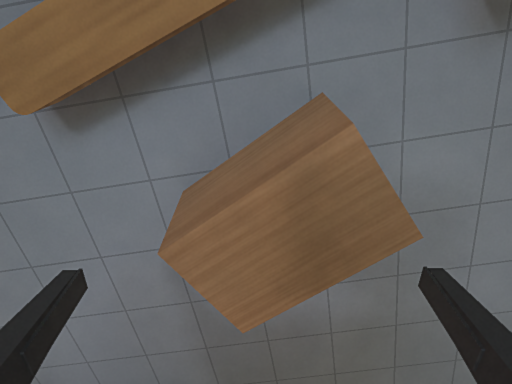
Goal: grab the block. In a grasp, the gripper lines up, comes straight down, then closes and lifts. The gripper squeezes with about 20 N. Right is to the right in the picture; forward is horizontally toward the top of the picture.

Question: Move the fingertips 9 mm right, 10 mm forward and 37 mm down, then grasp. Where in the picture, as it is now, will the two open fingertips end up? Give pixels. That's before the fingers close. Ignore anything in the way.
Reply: [141, 198] and [408, 197]

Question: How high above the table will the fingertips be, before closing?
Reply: 10 mm

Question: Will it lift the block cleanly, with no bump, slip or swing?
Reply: Yes.

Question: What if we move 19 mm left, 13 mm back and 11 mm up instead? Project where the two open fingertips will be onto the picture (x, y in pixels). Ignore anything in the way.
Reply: [19, 335] and [368, 332]

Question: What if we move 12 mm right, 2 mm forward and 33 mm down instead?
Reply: [148, 220] and [414, 219]

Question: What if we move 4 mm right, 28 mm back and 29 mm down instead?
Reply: [138, 282] and [386, 280]

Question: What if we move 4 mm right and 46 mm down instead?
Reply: [139, 208] and [383, 207]

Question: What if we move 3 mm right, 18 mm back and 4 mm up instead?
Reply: [99, 328] and [421, 325]

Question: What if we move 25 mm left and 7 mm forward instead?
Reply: [3, 262] and [348, 260]
